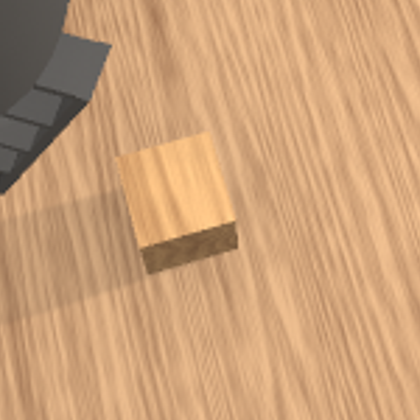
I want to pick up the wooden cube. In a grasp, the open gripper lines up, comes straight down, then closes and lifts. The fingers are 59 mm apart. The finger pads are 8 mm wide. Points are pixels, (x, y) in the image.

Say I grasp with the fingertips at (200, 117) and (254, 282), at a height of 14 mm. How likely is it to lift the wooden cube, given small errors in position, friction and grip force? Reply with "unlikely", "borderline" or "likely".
borderline
